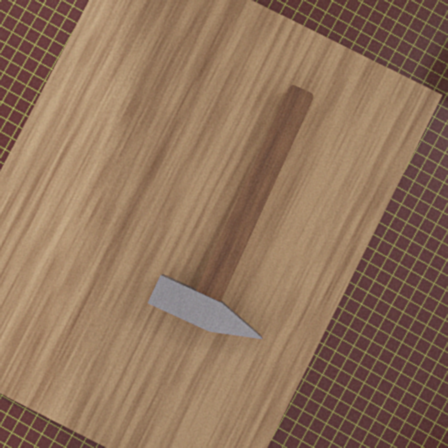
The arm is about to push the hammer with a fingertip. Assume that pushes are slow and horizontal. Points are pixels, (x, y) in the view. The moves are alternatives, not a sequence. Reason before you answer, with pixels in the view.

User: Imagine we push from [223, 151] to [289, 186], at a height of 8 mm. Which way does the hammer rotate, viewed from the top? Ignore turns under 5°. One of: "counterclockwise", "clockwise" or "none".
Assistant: Center of mass: [205, 294]
Looking along the push, its line passes 96 mm left of the center of mass.
Pushing on the left turns it clockwise.
Answer: clockwise

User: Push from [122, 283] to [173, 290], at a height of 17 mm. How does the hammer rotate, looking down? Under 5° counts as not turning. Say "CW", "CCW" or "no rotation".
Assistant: Center of mass: [205, 294]
Looking along the push, its line passes 1 mm left of the center of mass.
That leaves almost no lever to turn it.
Answer: no rotation
